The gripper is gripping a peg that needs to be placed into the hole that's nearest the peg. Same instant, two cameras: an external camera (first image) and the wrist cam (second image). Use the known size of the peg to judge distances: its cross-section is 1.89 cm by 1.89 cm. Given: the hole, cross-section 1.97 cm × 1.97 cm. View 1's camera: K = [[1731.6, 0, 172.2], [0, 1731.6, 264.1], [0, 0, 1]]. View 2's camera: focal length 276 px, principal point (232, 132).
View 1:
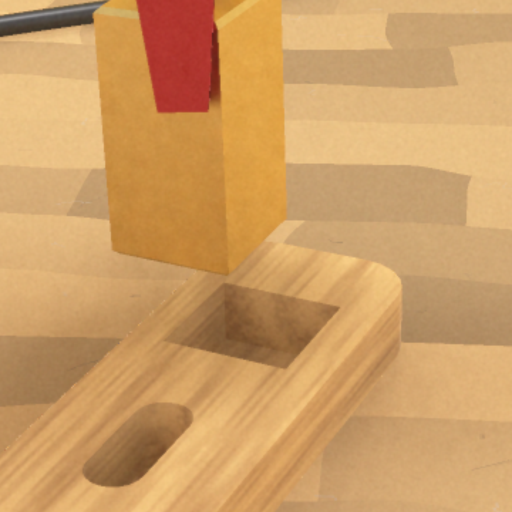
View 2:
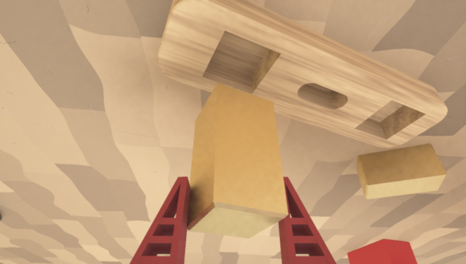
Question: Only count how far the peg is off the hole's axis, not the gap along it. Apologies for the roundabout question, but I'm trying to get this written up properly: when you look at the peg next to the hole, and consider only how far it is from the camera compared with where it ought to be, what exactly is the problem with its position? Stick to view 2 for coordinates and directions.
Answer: It's too far from the camera
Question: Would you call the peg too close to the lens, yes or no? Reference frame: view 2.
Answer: No
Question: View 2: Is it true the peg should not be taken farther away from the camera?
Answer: Yes
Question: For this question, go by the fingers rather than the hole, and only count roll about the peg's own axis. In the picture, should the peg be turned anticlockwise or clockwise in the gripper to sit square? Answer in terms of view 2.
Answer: anticlockwise
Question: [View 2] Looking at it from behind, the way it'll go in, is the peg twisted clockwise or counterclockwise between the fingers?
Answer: clockwise
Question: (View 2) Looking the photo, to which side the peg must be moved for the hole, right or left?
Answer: Right
